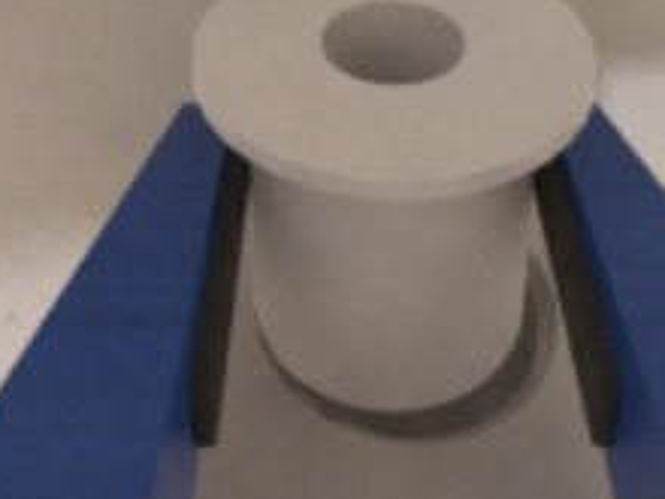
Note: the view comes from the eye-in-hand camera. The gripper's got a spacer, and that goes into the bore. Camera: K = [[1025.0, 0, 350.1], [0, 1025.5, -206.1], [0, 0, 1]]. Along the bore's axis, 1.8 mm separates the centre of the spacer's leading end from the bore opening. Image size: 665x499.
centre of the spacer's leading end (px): (388,289)
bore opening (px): (406,297)
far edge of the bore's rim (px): (412,198)
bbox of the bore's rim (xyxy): [273, 197, 540, 424]
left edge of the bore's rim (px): (274,282)
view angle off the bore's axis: 41 degrees
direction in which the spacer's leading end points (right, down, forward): [0.00, 0.93, 0.36]
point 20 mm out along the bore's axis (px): (416,163)
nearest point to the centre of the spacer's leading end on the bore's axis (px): (407,286)
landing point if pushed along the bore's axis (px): (387,300)

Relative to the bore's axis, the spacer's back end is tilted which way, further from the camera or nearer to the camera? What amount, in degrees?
further, 2 degrees

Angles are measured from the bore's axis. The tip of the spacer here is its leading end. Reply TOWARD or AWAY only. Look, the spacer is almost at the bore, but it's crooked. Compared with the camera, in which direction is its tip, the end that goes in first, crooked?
TOWARD

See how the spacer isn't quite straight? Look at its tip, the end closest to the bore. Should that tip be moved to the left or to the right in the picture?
Left

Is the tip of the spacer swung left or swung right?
It's swung right.

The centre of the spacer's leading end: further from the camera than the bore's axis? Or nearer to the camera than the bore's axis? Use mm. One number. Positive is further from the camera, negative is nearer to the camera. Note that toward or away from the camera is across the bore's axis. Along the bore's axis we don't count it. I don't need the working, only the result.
-0.7

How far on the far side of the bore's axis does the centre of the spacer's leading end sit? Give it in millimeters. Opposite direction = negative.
-0.7
